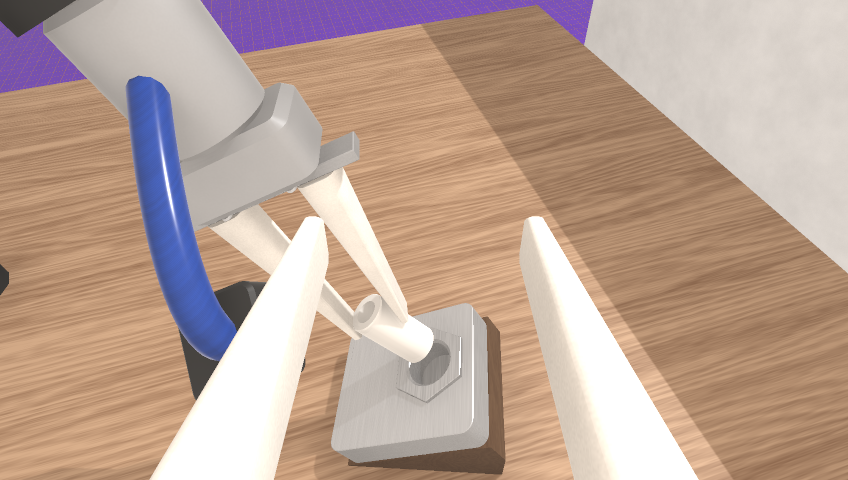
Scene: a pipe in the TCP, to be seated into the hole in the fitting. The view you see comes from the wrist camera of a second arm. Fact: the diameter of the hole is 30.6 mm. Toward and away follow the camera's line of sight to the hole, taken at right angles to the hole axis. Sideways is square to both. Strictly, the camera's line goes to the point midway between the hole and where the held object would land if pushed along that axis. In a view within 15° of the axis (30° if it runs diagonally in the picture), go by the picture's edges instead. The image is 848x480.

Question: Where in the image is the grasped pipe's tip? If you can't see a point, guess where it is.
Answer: (418, 344)
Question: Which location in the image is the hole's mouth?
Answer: (427, 361)
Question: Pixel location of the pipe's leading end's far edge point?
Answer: (410, 335)
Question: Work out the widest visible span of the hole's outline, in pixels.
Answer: 46
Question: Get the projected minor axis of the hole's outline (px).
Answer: 35
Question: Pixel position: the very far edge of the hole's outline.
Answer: (415, 350)
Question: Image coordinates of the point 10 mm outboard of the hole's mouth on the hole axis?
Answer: (420, 354)
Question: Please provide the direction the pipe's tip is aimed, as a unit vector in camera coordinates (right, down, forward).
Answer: [0.66, 0.53, 0.54]
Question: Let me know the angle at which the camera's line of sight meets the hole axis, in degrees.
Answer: 41
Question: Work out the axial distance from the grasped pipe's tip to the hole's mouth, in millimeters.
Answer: 11
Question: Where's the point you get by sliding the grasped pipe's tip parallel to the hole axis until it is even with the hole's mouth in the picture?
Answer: (426, 352)
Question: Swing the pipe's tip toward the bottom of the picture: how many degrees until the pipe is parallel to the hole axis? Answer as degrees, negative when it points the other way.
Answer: 10
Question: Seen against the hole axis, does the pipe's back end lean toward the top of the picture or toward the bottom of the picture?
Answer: Down
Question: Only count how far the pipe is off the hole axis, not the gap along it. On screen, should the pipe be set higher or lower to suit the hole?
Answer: lower
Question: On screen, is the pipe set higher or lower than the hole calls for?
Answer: higher
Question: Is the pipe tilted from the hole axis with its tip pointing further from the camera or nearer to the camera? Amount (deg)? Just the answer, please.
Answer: 7° nearer
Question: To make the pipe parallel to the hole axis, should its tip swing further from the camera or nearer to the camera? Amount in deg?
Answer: 7° further
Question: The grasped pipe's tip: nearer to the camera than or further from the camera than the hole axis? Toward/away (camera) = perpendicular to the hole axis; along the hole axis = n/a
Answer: Further
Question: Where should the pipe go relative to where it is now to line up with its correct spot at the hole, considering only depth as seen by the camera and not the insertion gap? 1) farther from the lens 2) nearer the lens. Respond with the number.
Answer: 2
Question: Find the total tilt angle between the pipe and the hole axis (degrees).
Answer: 12
